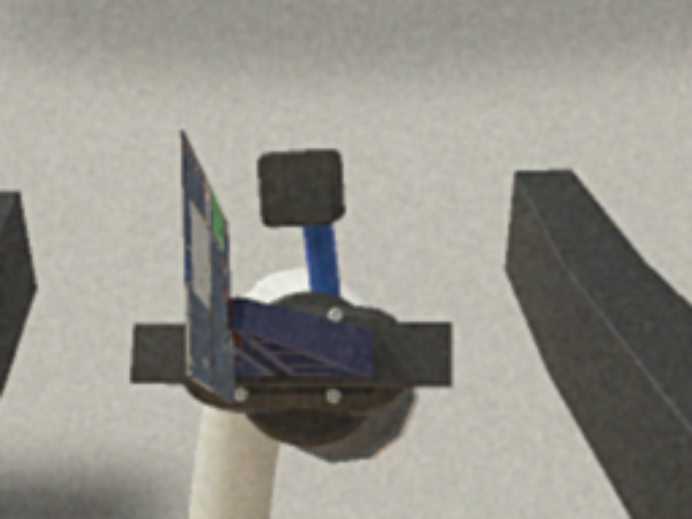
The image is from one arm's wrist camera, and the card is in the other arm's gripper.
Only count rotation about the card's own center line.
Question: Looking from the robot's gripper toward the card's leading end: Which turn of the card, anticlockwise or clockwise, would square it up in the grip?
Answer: Anticlockwise
